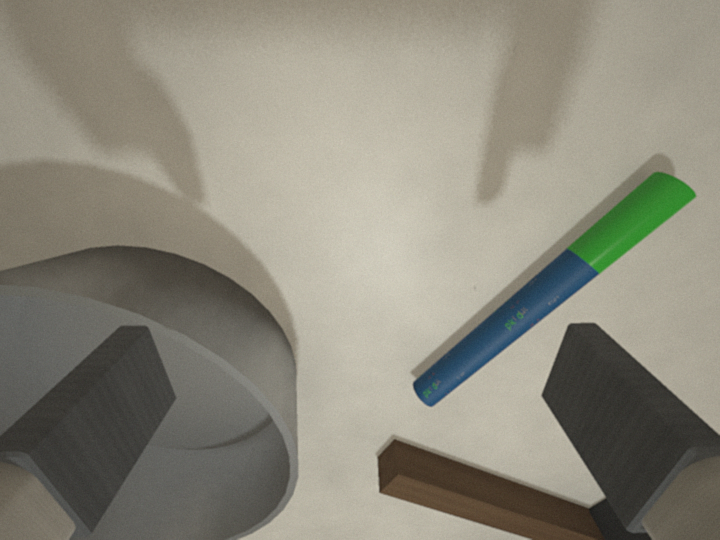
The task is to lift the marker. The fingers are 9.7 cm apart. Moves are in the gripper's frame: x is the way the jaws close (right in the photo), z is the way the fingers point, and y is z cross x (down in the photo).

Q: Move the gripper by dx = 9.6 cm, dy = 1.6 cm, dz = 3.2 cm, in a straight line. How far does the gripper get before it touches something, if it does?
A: All the way

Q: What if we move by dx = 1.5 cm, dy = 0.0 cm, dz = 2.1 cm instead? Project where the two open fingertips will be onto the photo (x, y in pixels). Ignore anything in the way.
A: (250, 313) and (561, 311)

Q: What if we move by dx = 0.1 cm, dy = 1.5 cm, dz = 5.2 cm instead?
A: (245, 300) and (476, 299)

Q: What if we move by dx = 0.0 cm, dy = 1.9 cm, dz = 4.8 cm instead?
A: (241, 314) and (475, 312)

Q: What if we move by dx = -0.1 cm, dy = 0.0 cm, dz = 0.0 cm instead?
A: (161, 364) and (549, 361)

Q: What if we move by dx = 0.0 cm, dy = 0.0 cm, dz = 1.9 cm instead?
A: (198, 319) and (518, 317)

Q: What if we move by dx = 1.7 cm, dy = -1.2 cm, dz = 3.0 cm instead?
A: (260, 265) and (565, 264)
